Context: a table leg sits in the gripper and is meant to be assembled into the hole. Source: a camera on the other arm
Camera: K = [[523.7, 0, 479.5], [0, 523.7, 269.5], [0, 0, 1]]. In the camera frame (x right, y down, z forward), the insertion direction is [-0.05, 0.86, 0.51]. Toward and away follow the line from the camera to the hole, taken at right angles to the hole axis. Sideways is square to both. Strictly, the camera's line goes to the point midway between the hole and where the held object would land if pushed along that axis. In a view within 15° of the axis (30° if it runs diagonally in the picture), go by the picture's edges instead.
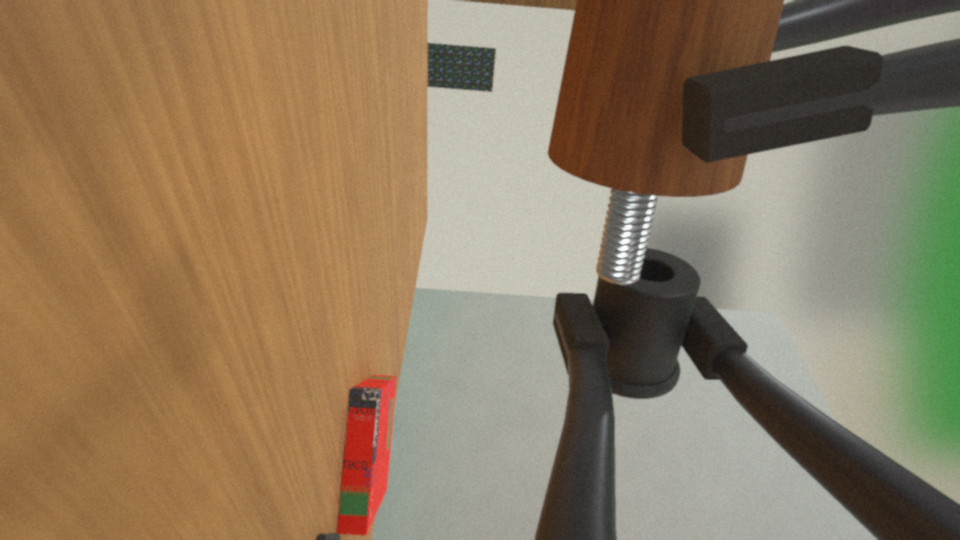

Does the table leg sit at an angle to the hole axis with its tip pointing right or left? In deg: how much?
0°

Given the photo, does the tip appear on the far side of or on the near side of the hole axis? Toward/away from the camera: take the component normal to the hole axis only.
Near side

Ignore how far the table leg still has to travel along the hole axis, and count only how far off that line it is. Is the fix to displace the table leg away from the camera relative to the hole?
Yes
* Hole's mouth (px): [650, 268]
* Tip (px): [617, 274]
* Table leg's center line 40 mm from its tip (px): [668, 32]
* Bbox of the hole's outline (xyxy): [627, 257, 674, 281]
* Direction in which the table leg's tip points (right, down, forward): [-0.05, 0.86, 0.51]
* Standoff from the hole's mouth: 4.7 mm
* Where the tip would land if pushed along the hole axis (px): [612, 295]
